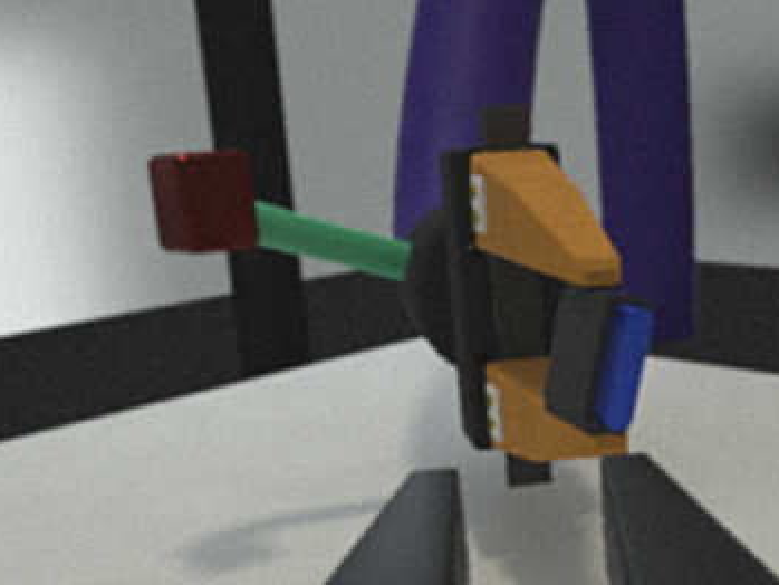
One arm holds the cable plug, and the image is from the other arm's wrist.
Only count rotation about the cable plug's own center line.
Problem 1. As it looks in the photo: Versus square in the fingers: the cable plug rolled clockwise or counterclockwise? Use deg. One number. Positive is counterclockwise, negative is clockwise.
-15
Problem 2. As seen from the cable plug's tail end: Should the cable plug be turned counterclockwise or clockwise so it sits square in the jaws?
Clockwise
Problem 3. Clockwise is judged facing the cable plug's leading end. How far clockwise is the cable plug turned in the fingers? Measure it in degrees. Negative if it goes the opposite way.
15
